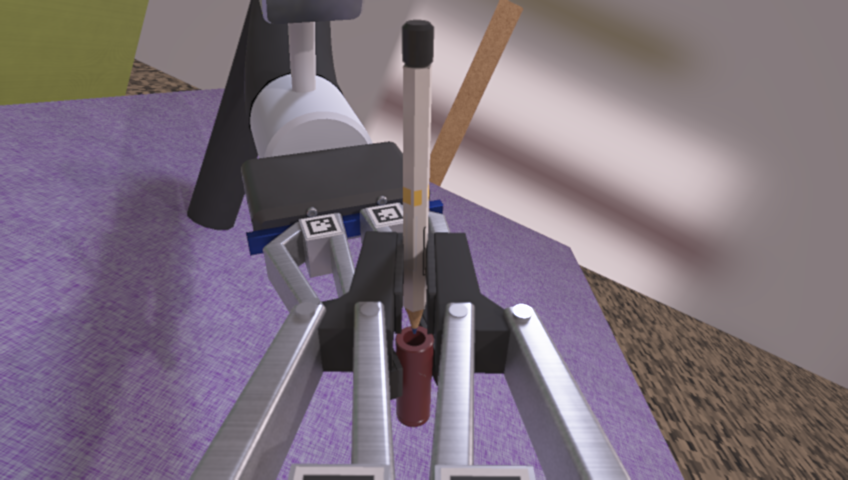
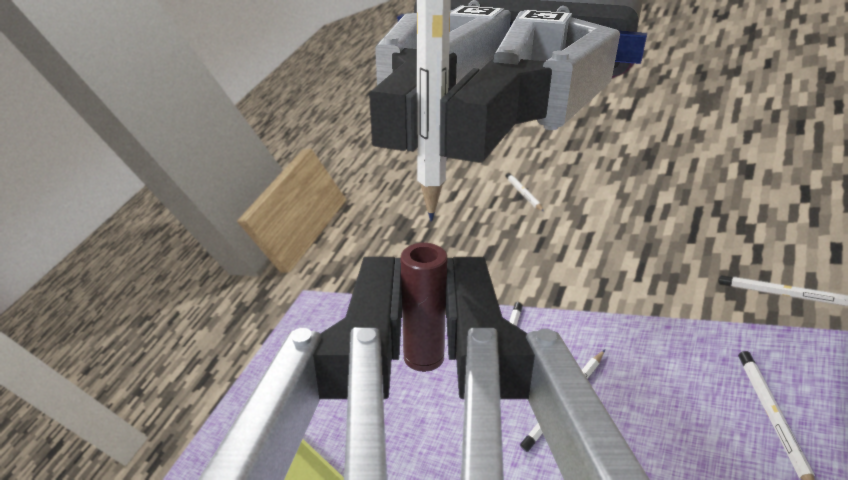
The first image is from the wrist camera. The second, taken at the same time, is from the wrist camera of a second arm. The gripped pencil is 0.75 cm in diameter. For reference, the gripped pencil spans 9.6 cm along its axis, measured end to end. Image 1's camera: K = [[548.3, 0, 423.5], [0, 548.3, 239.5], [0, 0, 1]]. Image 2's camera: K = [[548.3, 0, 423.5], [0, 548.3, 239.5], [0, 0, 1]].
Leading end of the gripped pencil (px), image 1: [414, 333]
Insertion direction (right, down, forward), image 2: [0.00, 0.84, 0.55]
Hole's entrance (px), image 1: [414, 338]
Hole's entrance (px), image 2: [424, 254]
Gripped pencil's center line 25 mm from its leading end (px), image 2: [432, 136]
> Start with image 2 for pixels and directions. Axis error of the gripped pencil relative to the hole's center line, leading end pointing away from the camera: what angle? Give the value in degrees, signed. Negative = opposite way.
0
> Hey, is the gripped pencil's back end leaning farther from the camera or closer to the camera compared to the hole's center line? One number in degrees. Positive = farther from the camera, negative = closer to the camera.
0
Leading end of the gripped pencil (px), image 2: [431, 220]
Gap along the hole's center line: 8 mm
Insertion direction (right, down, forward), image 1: [-0.02, 0.83, 0.56]
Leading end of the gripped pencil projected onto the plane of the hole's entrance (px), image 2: [431, 243]
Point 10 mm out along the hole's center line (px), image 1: [414, 316]
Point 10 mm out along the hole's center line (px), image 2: [424, 224]
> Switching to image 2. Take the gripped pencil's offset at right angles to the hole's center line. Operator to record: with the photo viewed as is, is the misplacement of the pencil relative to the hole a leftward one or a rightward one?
Rightward
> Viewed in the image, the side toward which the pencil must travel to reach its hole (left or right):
Left
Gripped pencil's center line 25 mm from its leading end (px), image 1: [415, 272]
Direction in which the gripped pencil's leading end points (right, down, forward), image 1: [-0.02, 0.83, 0.56]
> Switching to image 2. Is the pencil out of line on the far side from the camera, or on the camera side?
On the far side from the camera, 5 mm.
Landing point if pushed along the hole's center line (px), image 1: [414, 350]
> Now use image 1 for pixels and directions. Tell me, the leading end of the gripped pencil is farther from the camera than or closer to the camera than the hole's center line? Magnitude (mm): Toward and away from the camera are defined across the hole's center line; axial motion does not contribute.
6 mm closer
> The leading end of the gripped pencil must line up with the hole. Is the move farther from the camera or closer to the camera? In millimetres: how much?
6 mm farther
